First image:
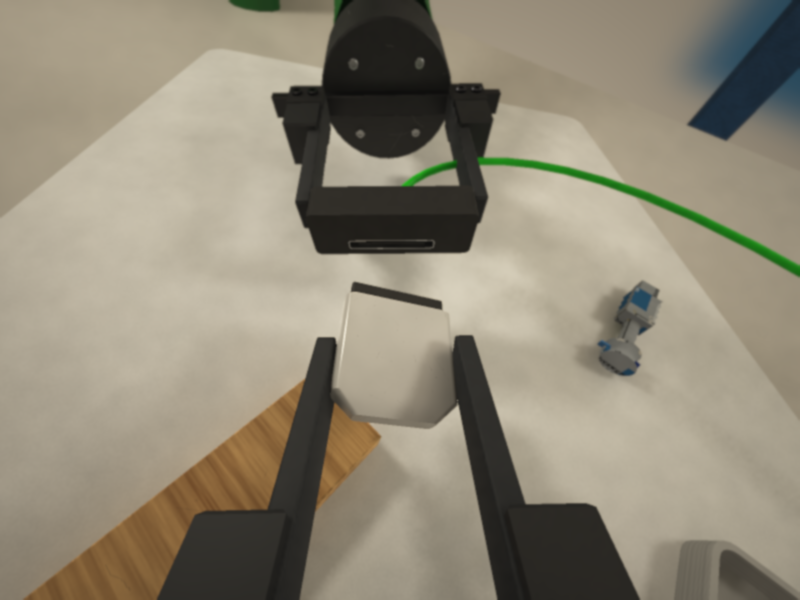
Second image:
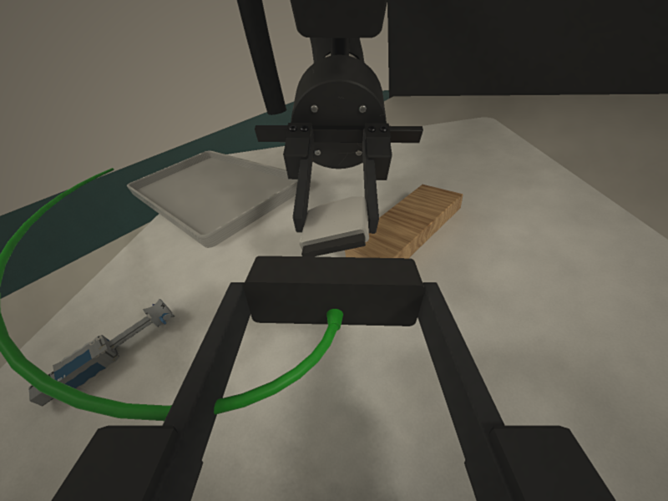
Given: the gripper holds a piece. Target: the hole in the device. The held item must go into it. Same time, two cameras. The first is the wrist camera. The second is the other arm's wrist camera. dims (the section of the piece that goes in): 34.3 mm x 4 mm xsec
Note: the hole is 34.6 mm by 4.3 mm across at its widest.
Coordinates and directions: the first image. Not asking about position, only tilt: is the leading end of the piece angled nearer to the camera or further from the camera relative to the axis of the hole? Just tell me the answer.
further
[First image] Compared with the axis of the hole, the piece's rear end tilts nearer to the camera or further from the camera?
nearer
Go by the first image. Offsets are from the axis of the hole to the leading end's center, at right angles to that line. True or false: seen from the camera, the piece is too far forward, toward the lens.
True
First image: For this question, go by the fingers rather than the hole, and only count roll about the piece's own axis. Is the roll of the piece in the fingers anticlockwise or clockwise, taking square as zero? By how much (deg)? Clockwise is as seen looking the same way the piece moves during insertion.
clockwise, 18.0 degrees
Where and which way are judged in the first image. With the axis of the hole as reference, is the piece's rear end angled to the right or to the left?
left
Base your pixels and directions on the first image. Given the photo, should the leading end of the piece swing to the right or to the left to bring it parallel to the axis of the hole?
left
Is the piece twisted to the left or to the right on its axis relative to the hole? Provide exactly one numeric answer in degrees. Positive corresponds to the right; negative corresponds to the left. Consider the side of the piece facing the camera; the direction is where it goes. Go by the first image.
17.9
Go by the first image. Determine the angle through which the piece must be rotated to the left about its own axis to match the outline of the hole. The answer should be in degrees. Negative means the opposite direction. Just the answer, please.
17.9
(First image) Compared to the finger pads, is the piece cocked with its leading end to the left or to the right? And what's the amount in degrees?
right, 2.1 degrees
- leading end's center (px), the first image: [397, 294]
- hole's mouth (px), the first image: [391, 244]
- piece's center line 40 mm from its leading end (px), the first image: [394, 402]
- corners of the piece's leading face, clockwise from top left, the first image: [353, 280], [442, 300], [438, 306], [350, 287]
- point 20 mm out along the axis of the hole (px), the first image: [391, 284]
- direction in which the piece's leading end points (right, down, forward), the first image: [0.02, -0.81, 0.59]
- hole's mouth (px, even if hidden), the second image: [335, 286]
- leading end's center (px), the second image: [332, 250]
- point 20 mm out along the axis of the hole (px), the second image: [336, 258]
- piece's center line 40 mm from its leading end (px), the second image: [336, 209]
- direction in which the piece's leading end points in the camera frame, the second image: [-0.07, 0.66, -0.75]
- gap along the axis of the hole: 25.4 mm
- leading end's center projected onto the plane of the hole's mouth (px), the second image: [330, 283]
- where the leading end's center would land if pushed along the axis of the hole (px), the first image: [397, 241]
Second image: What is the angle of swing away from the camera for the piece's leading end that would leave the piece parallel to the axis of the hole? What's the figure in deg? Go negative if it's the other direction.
-5.2
